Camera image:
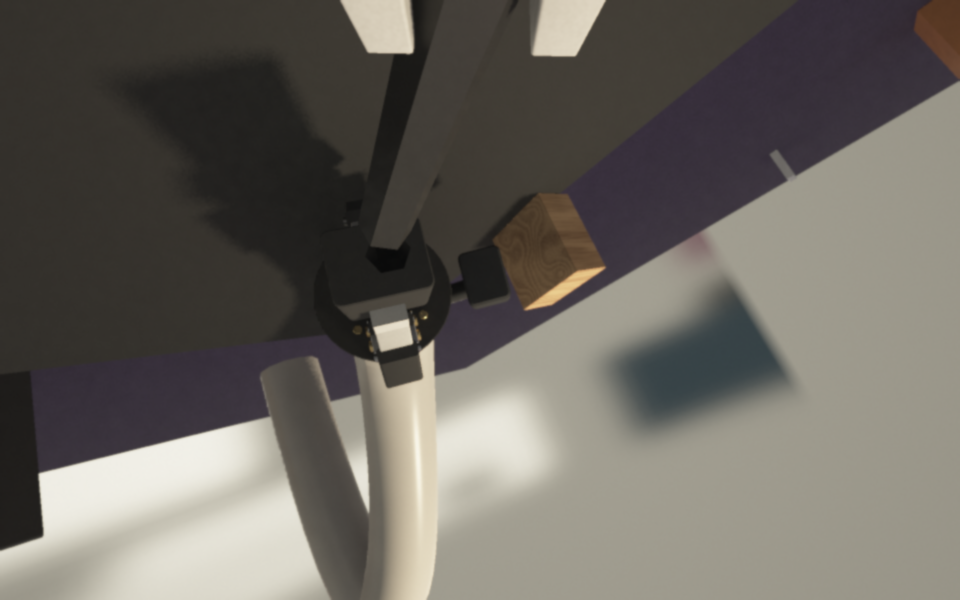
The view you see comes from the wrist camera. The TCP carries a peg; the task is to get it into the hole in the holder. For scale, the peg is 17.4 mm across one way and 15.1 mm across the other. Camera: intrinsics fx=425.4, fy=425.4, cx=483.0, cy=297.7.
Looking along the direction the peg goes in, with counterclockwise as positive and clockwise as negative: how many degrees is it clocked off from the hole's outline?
-15°
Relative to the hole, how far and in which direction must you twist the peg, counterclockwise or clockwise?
Twist it 15° counterclockwise.
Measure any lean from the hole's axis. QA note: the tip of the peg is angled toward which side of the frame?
Left
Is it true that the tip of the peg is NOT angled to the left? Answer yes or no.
no
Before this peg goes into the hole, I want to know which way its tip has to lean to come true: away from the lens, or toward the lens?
Away from the lens
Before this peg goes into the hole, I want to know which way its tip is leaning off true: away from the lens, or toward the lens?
Toward the lens
